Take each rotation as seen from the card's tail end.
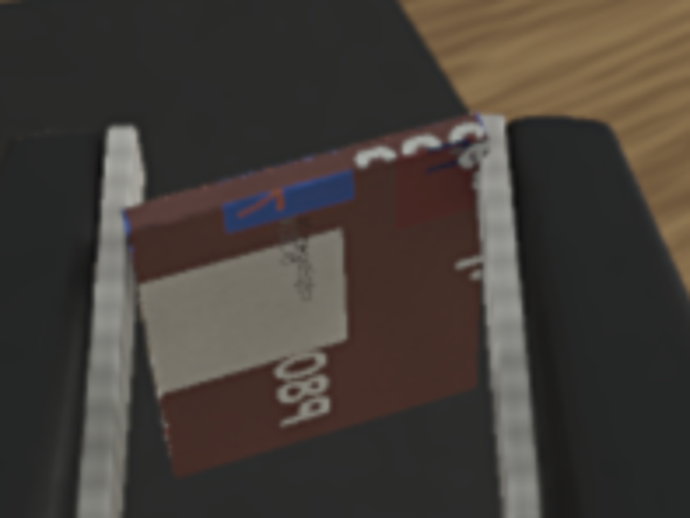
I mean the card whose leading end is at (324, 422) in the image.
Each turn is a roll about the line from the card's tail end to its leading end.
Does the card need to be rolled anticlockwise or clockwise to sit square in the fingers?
Clockwise
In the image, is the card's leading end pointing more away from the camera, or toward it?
Away
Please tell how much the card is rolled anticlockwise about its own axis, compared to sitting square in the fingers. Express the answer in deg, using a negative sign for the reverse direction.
17
